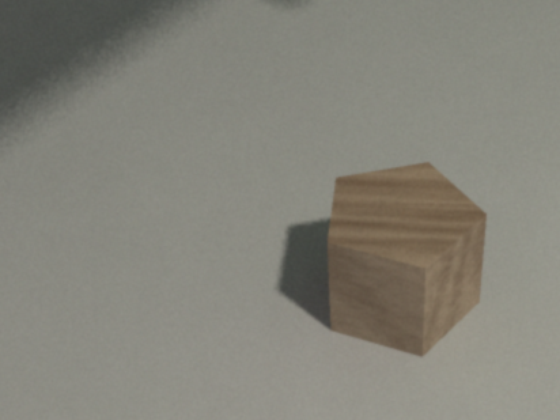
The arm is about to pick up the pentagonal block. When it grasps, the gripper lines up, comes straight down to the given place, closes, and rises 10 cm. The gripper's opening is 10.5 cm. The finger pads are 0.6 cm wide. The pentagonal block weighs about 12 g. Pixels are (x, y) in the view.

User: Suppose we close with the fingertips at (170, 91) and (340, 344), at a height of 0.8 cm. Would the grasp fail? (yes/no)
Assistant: yes
